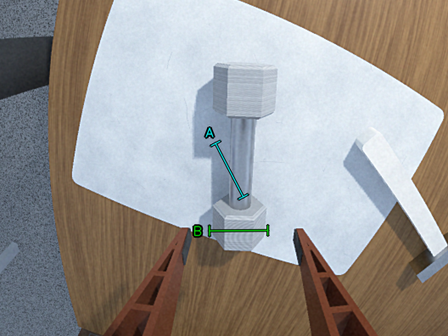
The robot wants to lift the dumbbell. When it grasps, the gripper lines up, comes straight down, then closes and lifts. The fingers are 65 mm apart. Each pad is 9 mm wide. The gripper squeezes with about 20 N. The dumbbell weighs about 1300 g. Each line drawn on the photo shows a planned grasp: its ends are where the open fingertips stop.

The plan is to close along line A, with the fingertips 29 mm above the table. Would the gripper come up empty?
Yes
